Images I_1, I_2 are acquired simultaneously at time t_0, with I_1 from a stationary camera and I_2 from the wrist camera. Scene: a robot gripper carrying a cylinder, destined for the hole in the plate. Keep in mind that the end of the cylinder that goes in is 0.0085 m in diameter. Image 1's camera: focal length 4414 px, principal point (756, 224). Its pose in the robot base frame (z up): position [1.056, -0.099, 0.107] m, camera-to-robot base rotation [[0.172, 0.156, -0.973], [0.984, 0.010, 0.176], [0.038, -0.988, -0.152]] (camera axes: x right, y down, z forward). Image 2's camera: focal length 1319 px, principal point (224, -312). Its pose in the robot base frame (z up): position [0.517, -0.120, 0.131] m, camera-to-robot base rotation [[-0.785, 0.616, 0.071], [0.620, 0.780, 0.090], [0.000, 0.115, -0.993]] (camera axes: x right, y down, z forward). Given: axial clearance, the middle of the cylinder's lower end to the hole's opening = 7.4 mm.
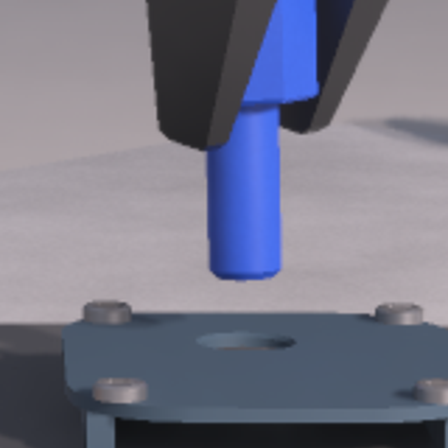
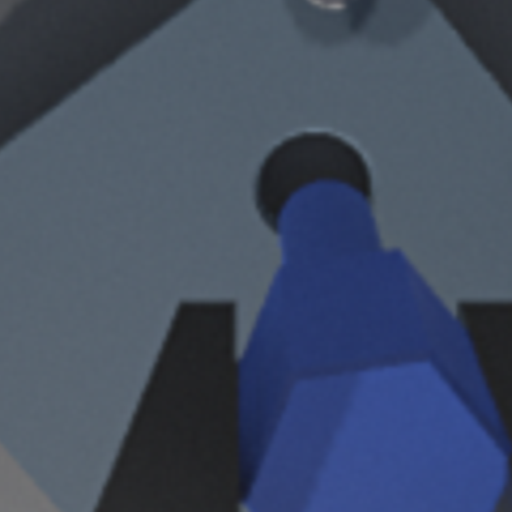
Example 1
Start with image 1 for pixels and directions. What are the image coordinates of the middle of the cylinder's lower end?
(245, 277)

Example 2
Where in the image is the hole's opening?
(246, 341)

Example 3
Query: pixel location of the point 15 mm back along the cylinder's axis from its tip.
(242, 148)

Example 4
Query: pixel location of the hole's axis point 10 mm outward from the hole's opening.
(247, 256)

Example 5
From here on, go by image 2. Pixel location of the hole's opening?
(315, 188)

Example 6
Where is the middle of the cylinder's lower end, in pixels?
(326, 223)

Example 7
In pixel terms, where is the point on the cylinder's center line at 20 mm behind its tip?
(351, 349)

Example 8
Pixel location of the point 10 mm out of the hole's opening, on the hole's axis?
(322, 245)

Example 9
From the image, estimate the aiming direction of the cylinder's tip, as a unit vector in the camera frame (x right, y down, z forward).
[-0.02, -0.05, 1.00]

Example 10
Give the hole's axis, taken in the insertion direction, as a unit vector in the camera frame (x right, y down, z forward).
[0.00, -0.11, 0.99]

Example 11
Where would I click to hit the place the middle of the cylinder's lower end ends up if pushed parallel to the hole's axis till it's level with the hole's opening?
(319, 182)

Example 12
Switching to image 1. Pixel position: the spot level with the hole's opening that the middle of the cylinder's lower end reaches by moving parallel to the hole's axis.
(244, 340)

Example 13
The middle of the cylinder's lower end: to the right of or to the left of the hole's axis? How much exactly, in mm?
0.2 mm left

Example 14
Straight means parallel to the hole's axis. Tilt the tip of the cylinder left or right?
Left

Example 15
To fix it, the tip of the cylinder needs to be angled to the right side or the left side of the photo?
It needs to be angled to the left side.

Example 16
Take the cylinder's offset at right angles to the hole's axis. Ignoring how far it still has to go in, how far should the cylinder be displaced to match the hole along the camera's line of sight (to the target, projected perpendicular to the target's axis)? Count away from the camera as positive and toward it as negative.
-0.7 mm

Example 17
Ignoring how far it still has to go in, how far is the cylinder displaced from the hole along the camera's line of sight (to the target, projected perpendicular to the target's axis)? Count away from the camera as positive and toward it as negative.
+0.7 mm

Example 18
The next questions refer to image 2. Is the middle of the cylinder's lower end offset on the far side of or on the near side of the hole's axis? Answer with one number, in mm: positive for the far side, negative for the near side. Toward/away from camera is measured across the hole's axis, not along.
-0.5

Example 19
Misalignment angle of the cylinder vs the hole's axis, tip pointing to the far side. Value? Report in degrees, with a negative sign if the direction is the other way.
3.4

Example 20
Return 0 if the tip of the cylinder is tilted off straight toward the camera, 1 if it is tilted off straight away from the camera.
1
